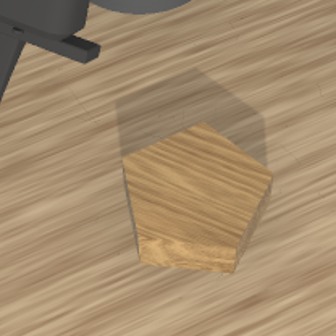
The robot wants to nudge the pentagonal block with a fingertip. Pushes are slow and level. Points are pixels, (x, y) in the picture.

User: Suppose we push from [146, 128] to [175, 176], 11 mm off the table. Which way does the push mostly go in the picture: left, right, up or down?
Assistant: down

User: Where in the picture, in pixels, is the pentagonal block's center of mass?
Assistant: [194, 200]

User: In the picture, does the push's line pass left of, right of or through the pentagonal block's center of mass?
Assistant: Through it

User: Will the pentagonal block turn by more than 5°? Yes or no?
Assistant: No
